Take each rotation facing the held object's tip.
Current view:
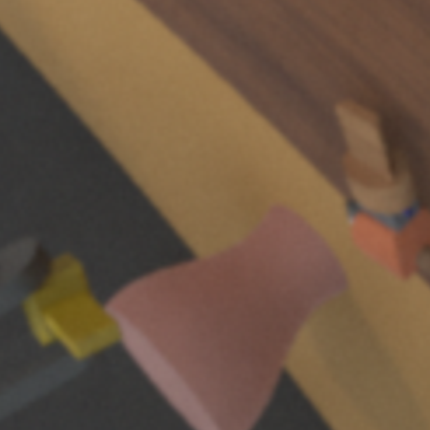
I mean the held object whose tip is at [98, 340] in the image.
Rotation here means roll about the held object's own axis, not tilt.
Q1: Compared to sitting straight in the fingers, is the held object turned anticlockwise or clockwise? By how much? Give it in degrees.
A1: 18° clockwise
